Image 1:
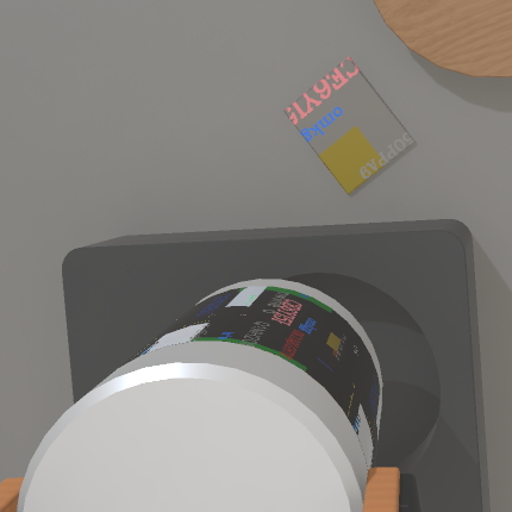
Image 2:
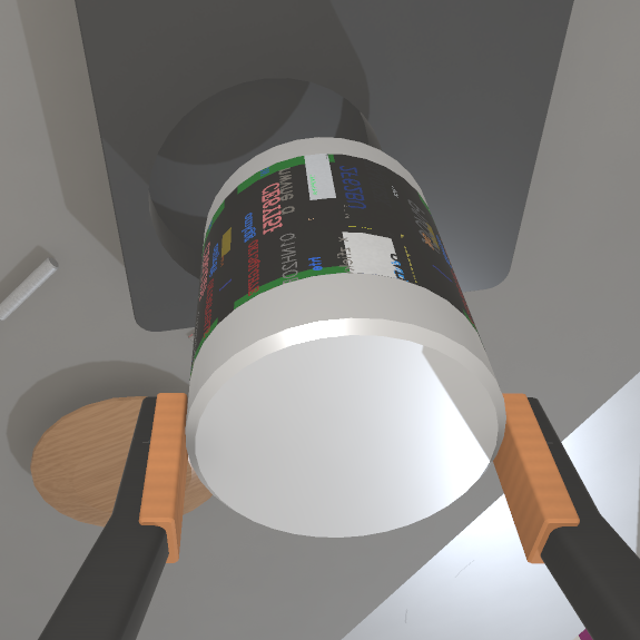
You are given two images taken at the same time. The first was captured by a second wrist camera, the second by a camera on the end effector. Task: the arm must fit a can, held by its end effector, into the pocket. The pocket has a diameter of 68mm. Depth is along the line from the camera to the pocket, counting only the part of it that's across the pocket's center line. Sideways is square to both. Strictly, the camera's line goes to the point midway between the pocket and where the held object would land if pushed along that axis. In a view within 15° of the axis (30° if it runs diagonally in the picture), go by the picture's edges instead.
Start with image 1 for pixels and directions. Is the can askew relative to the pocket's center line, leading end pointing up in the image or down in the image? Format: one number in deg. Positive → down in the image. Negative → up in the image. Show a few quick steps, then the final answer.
Leading end at (270, 388)
50 mm back along its center line: (224, 473)
If it were straight, that would be at (187, 472)
The difference has a component of 0.4 px down in the image
At about 4.76 px/mm, that's 0.4 / 4.76 = 0.1 mm
Its tail end leans asin(0.1 / 50) = 0° that way
Answer: 0

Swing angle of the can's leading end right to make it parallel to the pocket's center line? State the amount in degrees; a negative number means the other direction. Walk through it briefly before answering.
Leading end at (270, 388)
50 mm back along its center line: (224, 473)
If it were straight, that would be at (187, 472)
The difference has a component of 35.7 px right
At about 4.63 px/mm, that's 35.7 / 4.63 = 7.7 mm
Its tail end leans asin(7.7 / 50) = 9° that way, so its leading end points left
Answer: 9

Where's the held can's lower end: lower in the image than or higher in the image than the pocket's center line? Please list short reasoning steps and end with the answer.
Leading end at (270, 388), pocket at (324, 388)
Gap along the axis ≈ 15.8 mm
Pushed straight in, it lands at (289, 369)
Its miss has a component of 16.8 px up in the image
Scale that way ≈ 3.38 px/mm
Offset = 16.8 / 3.38 = 5.0 mm
Answer: higher

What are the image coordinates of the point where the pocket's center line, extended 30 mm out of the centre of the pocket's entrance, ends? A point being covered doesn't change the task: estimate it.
(292, 429)

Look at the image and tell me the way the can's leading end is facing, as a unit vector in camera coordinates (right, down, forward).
[-0.01, -0.06, 1.00]

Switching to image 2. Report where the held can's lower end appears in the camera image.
(316, 239)

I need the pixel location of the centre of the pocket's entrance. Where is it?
(268, 196)

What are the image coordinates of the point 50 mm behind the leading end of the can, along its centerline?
(332, 361)

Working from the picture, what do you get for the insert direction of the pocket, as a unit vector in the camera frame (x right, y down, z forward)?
[-0.15, -0.62, 0.77]

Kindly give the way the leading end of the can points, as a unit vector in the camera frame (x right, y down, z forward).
[0.00, -0.63, 0.78]

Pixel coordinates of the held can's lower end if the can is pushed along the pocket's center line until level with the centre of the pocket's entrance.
(304, 210)
